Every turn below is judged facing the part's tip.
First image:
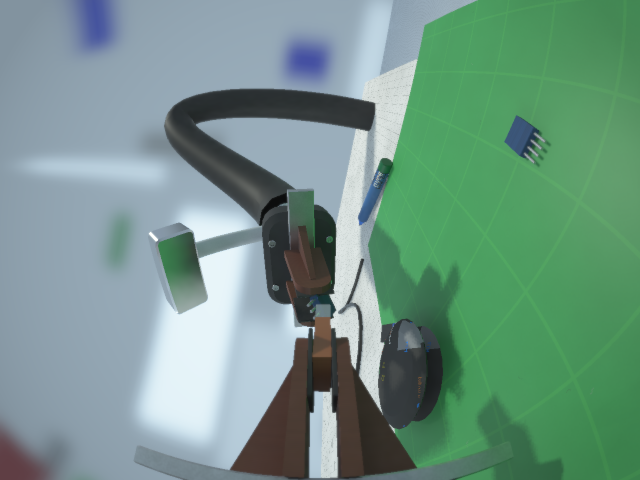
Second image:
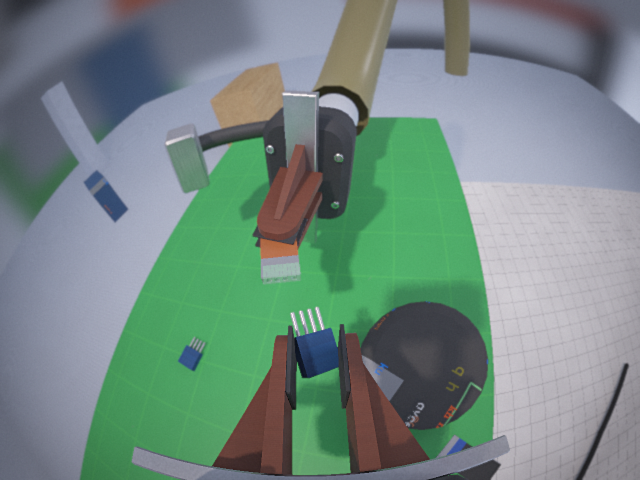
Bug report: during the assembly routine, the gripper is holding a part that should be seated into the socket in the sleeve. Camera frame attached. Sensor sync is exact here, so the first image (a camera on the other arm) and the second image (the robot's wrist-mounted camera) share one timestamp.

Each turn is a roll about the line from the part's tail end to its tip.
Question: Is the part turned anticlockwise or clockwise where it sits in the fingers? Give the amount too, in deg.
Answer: anticlockwise, 32°
